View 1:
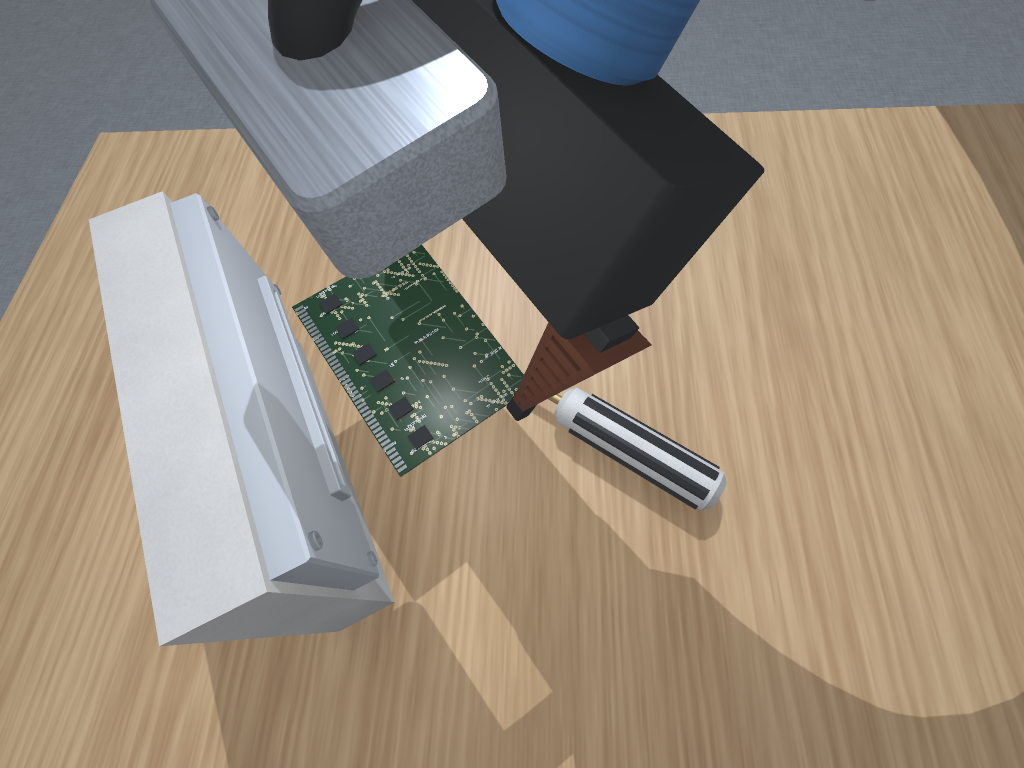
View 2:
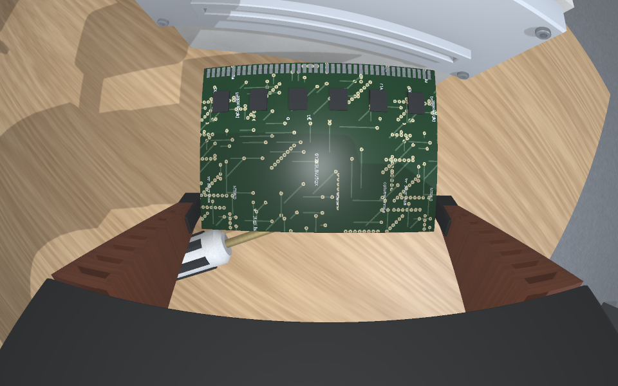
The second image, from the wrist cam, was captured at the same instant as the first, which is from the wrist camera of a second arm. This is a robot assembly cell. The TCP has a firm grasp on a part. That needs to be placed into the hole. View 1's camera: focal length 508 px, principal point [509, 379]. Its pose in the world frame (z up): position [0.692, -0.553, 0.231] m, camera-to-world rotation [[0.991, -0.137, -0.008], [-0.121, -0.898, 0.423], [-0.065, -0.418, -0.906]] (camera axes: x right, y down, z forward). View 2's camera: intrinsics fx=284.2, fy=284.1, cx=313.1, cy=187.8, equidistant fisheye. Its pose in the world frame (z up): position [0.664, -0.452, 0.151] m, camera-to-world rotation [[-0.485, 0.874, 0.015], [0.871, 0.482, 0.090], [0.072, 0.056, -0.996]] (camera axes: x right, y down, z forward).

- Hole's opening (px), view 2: [333, 26]
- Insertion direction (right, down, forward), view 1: [-0.89, 0.43, -0.13]
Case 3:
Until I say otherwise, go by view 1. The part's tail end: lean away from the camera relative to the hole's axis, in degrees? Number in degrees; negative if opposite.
6
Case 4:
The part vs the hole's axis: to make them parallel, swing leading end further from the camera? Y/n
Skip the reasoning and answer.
Yes
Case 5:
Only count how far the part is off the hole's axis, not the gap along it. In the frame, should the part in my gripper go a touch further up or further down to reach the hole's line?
up
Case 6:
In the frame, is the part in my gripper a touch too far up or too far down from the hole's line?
down
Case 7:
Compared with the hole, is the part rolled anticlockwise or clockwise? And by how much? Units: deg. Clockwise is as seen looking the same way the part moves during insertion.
5° anticlockwise
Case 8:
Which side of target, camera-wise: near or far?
Far.
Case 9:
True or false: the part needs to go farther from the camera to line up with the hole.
False
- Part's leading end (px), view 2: [319, 63]
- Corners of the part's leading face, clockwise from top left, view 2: [209, 67], [429, 69], [428, 70], [210, 69]
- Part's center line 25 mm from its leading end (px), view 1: [397, 353]
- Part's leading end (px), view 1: [342, 387]
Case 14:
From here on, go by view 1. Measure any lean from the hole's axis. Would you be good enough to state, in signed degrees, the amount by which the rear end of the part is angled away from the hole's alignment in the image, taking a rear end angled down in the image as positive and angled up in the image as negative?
-7°
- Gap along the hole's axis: 8.6 mm
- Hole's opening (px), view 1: [305, 377]
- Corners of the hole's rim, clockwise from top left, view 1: [272, 288], [276, 292], [344, 483], [340, 480]
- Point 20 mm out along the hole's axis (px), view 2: [324, 81]
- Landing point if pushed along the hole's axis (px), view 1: [322, 396]
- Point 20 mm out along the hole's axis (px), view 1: [356, 354]
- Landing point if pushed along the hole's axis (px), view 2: [323, 42]
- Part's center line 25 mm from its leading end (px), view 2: [318, 131]
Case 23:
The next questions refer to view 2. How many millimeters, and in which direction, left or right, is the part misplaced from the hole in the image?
2.6 mm, left
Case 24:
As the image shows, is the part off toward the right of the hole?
No
